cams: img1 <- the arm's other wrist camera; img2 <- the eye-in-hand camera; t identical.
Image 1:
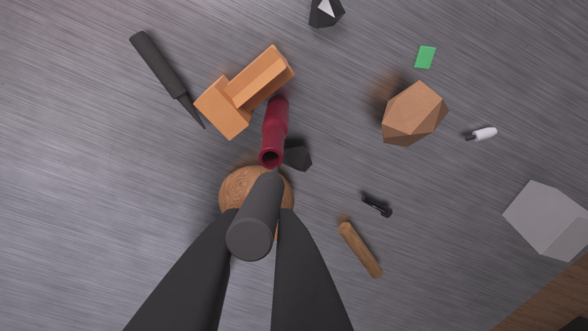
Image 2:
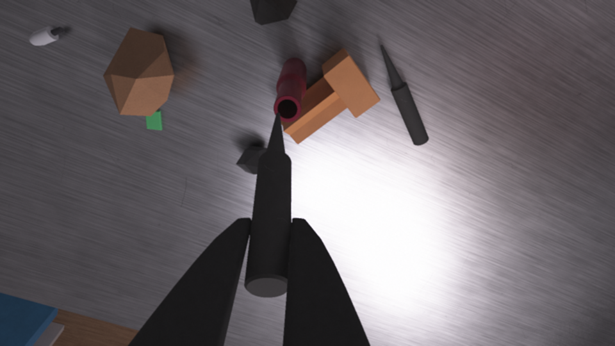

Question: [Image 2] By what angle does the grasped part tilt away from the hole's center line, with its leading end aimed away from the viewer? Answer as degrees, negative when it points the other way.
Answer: -15
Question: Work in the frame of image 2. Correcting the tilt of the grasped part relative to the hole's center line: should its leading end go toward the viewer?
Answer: No
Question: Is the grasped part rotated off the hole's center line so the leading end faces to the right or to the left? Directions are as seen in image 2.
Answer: Left
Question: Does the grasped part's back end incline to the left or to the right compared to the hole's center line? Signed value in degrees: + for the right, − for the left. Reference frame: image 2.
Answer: +5
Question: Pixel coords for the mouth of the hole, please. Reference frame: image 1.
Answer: (270, 158)
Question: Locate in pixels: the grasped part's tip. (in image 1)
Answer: (276, 168)
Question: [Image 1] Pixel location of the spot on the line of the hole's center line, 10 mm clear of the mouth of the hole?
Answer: (269, 165)
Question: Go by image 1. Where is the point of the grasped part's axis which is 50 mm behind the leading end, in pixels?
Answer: (268, 188)
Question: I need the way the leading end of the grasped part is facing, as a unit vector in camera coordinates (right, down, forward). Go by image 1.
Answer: [0.03, -0.22, 0.98]
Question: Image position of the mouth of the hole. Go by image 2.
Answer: (287, 109)
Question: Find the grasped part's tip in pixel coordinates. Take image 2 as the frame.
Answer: (278, 114)
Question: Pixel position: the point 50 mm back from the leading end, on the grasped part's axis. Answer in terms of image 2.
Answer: (274, 169)
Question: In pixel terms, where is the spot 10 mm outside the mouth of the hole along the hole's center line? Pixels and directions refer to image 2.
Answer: (286, 113)
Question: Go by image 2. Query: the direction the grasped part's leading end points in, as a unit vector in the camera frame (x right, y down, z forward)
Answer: [-0.03, -0.69, 0.72]
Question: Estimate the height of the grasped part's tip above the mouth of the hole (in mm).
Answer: 13 mm
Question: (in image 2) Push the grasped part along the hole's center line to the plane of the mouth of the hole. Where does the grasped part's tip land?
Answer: (279, 107)
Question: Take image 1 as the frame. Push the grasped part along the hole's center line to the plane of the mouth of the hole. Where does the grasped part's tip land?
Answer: (277, 160)
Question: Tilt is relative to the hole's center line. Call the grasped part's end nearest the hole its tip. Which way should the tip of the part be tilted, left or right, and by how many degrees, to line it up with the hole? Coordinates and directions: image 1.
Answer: Left, 4 degrees
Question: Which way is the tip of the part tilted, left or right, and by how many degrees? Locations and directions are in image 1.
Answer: Right, 4 degrees
